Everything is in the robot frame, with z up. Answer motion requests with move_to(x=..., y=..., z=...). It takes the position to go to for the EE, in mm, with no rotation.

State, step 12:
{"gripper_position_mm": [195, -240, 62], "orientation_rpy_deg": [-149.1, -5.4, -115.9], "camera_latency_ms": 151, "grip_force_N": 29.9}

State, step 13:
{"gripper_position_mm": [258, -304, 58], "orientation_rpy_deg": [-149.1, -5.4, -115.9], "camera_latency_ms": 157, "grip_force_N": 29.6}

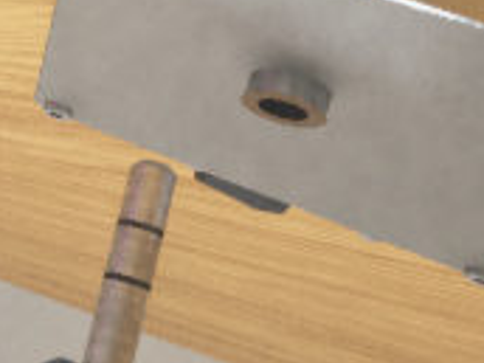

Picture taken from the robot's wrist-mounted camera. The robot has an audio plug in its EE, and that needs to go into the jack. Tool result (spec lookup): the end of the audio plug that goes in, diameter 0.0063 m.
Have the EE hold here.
move_to(x=258, y=-304, z=58)
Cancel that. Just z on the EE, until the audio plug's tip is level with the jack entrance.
move_to(x=258, y=-304, z=44)
